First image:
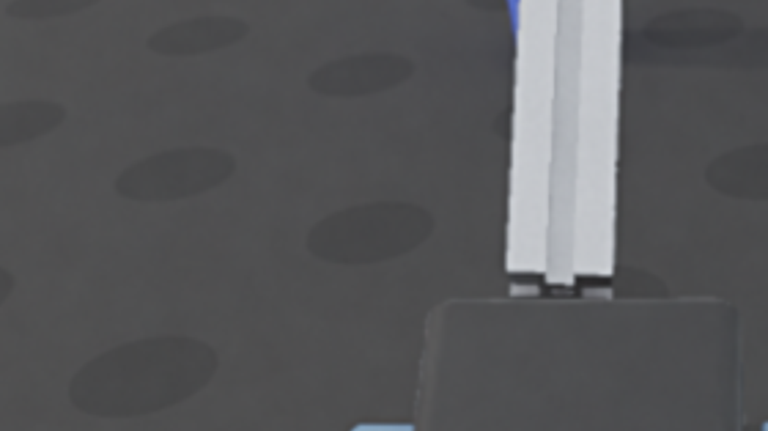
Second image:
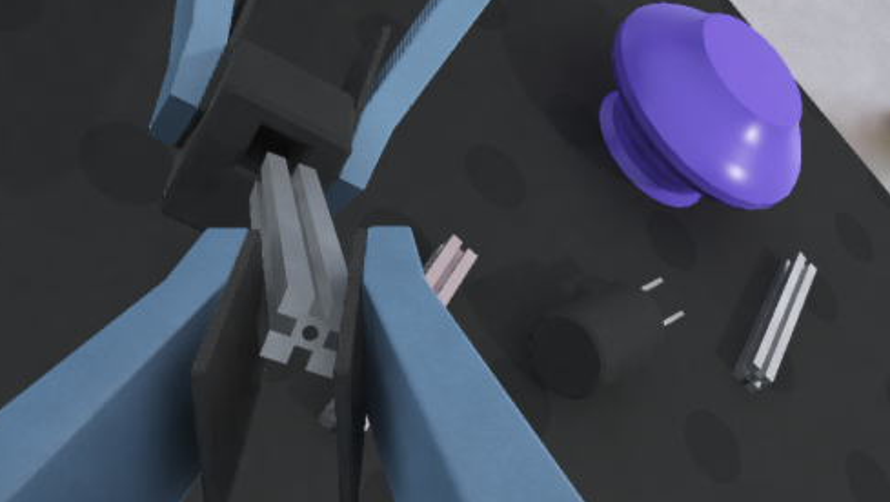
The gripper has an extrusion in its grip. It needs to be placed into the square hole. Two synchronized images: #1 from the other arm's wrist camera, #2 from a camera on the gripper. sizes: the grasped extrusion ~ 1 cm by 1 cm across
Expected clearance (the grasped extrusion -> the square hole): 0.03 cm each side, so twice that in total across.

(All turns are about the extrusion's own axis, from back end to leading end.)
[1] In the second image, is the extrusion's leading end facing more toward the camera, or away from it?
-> Away
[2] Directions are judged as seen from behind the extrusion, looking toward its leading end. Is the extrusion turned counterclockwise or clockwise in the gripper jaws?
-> Clockwise
